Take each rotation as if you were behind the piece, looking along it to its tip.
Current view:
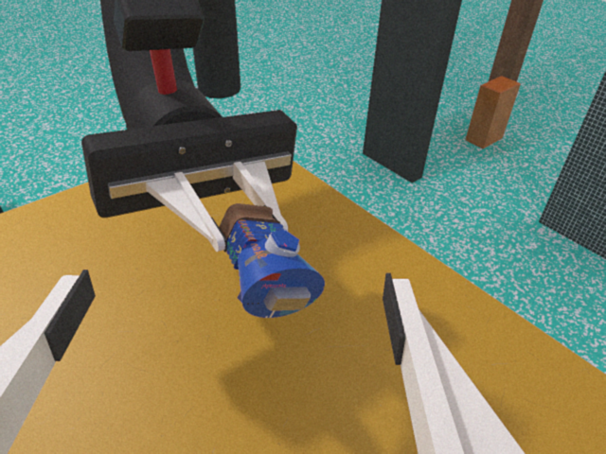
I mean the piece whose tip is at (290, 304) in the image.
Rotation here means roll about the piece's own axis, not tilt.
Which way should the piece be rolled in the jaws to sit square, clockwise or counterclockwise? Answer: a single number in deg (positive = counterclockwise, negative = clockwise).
-19
